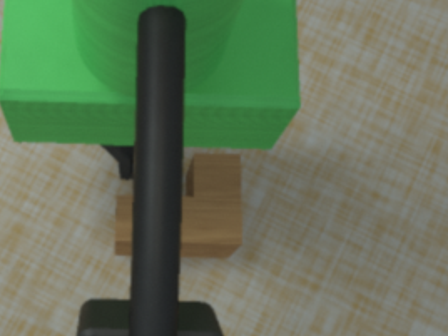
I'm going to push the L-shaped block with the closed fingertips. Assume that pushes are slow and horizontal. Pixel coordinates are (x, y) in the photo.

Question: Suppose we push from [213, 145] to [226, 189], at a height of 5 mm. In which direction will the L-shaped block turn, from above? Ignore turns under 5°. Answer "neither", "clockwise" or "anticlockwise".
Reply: clockwise
